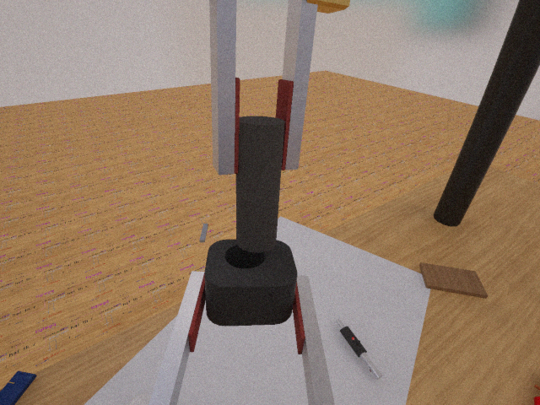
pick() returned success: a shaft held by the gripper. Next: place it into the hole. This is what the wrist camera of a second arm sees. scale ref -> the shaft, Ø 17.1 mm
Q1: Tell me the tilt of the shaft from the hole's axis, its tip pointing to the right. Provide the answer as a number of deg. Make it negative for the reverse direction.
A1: 1
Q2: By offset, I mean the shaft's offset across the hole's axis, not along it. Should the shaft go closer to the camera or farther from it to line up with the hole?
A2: Closer
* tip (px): [256, 240]
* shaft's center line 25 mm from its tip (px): [258, 187]
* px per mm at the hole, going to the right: 2.3
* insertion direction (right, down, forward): [-0.07, 0.90, 0.44]
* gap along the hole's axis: 6.0 mm
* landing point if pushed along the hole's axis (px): [255, 252]
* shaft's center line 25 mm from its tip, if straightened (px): [259, 187]
